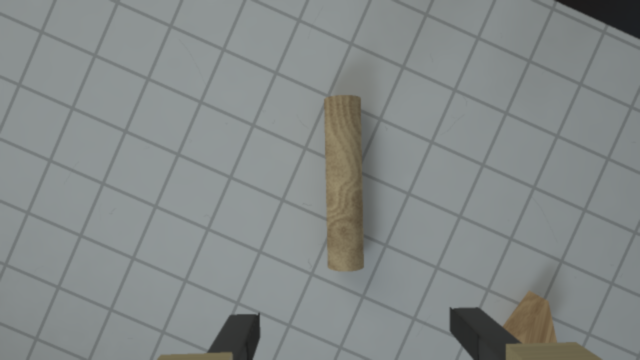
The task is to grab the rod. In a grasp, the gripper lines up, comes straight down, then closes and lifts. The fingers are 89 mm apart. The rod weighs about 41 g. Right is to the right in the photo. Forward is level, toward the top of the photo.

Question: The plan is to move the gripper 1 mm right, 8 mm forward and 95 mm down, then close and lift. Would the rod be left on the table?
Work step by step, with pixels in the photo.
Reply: Open fingertips: (282, 257) and (402, 254)
Their height above the table: 13 mm
Way in: clear.
The fingers overlap it by 14 mm from their tips.
Width at the pads: 26 mm
Once gripped, the pads press on it head-on.
Weight: about 41 g
Center of mass: (344, 183), 54 mm horizontally from the middle of where it's gripped
The pads can hold that.
Answer: No
